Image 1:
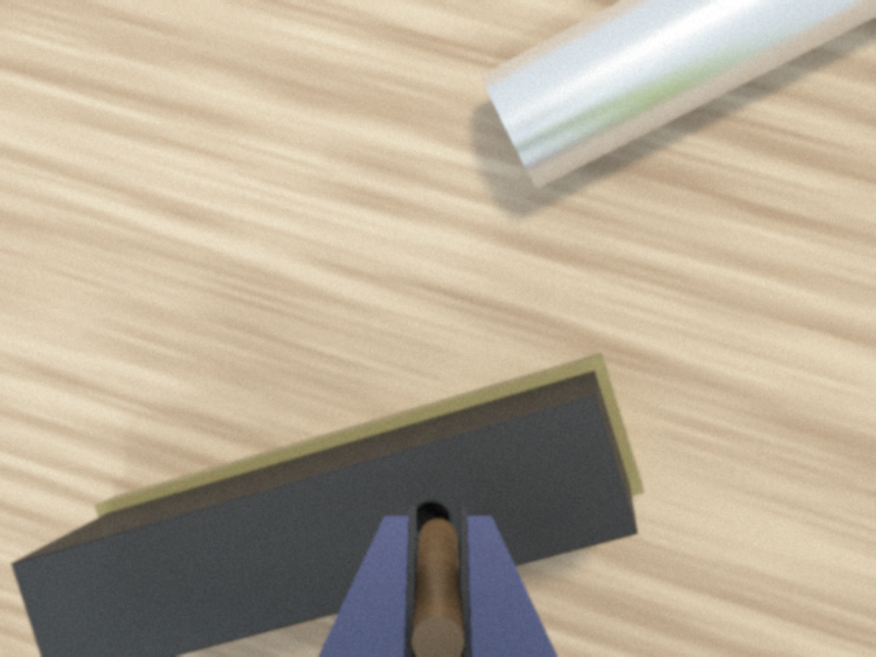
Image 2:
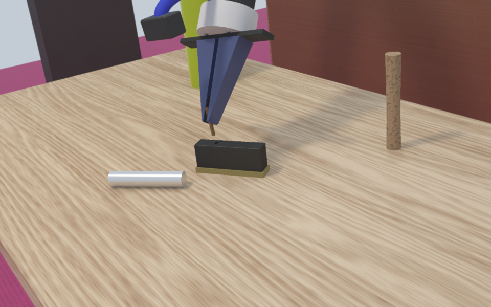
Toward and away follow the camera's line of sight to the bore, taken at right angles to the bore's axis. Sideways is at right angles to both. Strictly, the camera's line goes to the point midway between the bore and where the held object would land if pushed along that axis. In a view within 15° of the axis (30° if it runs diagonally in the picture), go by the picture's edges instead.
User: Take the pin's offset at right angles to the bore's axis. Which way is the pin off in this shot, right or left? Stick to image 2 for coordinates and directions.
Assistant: It's off to the left.

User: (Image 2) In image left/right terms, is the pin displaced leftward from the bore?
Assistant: Yes

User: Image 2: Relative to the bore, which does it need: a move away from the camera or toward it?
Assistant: toward

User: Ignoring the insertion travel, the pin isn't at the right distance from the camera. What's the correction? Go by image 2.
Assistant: Bring it closer to the camera.

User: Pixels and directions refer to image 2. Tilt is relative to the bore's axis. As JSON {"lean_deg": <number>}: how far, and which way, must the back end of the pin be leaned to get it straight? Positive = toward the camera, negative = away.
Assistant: {"lean_deg": 6}

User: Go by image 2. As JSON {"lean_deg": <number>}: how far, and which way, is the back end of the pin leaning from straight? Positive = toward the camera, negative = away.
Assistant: {"lean_deg": -6}

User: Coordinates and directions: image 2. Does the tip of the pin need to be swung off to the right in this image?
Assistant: No.

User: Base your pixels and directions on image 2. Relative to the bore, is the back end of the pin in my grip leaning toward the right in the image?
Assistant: No

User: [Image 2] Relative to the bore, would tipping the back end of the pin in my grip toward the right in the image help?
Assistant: Yes
